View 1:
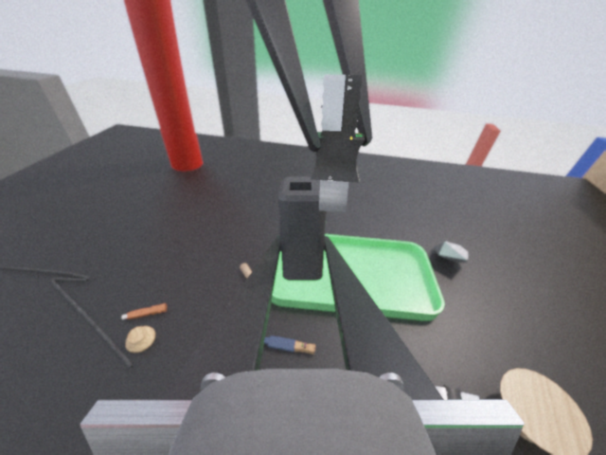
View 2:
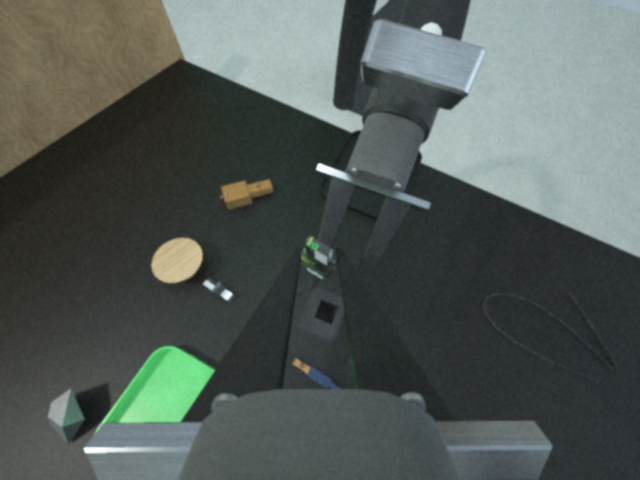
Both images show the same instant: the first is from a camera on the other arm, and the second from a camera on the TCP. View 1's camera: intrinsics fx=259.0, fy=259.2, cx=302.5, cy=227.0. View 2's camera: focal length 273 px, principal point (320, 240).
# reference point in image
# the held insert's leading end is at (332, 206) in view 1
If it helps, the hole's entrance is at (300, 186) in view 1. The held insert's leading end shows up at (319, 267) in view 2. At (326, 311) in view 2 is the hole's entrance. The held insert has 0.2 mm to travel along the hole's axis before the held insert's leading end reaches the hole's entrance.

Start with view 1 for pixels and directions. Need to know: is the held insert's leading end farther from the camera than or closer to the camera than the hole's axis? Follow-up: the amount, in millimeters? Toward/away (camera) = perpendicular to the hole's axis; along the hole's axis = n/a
24.3 mm closer
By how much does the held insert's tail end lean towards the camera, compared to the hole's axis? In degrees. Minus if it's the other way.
0
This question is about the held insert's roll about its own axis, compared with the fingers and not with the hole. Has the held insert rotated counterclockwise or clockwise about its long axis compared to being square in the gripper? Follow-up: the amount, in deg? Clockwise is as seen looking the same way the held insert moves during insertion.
32 deg clockwise
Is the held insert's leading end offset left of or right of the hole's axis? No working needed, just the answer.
right
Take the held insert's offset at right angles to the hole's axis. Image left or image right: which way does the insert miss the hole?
Image right
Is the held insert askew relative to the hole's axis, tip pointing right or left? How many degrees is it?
1 deg left
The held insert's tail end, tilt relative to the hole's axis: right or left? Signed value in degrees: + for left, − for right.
-1
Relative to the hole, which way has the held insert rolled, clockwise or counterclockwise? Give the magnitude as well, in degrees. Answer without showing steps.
10 deg clockwise
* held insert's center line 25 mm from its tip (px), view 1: (337, 150)
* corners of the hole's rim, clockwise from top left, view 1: (289, 182), (311, 182), (312, 190), (288, 190)
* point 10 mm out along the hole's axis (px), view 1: (300, 167)
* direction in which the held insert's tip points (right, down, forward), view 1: [-0.01, 0.86, 0.51]
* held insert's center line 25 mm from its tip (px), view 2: (319, 258)
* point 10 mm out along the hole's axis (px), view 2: (326, 311)
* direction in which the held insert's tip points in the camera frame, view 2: [0.01, 0.30, 0.96]
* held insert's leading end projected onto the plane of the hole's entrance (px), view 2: (319, 267)
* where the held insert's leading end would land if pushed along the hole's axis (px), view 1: (332, 206)
